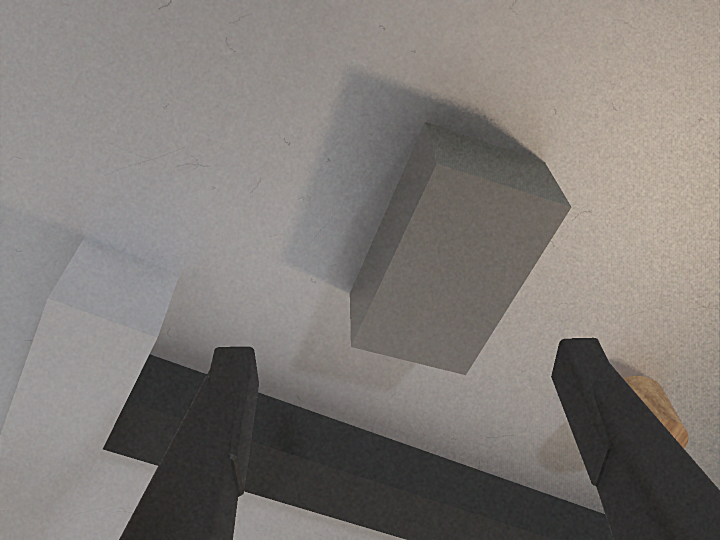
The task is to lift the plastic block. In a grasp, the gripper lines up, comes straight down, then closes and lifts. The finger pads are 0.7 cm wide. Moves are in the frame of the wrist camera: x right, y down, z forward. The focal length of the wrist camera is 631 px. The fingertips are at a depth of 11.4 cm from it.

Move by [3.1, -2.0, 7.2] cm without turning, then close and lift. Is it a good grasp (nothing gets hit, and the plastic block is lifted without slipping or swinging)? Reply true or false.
false
